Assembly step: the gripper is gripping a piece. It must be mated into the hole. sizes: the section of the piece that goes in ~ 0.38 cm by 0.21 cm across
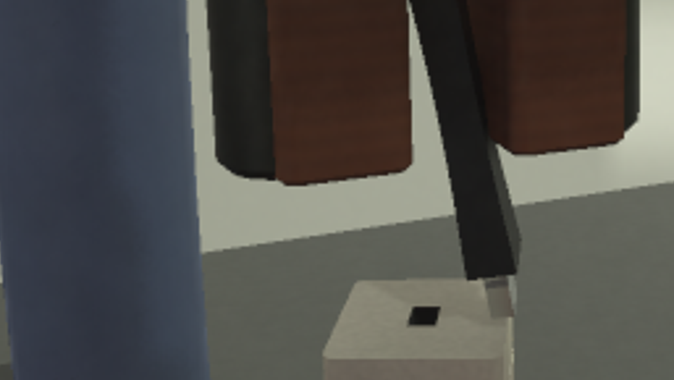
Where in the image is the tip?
[504, 307]
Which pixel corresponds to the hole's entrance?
[424, 316]
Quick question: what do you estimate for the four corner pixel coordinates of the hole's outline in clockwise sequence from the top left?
[414, 306], [439, 306], [434, 325], [408, 325]
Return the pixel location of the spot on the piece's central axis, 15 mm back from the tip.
[472, 155]
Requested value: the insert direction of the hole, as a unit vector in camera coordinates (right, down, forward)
[0.01, 0.98, 0.18]
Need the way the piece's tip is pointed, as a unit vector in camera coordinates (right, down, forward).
[0.17, 0.93, 0.31]
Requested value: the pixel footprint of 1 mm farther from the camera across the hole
4.6
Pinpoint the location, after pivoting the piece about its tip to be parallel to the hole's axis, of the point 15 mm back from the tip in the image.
[502, 144]
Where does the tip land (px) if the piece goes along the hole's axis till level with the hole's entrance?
[505, 322]
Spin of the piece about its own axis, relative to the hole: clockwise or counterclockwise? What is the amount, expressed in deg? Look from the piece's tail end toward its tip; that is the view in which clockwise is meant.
Hard to tell from this view: somewhere between 8° clockwise and 22° counterclockwise. A closer look or another angle would help.
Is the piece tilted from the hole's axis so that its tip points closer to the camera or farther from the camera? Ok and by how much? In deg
7° farther
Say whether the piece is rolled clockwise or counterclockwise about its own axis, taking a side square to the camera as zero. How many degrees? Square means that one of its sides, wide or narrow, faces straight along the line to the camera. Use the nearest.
Hard to tell from this view: probably between 15° clockwise and 14° counterclockwise. I'd look again from closer, or from another side.
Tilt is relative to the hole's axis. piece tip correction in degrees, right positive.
-10
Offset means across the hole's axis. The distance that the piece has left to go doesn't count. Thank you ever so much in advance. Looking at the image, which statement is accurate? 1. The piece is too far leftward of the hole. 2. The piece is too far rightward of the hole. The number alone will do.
2
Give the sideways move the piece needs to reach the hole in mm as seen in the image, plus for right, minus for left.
-7.2 mm
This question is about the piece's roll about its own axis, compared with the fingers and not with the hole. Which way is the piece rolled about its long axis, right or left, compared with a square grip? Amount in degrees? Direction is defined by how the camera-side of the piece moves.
Hard to tell from this view: somewhere between 38° left and 8° left. I'd look again from closer, or from another side.
